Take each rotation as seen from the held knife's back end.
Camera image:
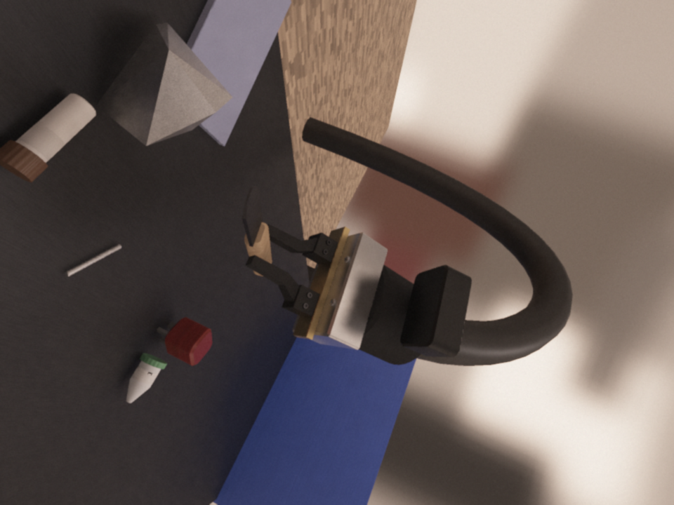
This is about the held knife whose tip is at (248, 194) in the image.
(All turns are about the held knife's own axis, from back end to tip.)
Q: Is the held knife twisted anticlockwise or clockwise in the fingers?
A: Clockwise
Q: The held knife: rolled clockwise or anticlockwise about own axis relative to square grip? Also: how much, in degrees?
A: 4.7 deg clockwise
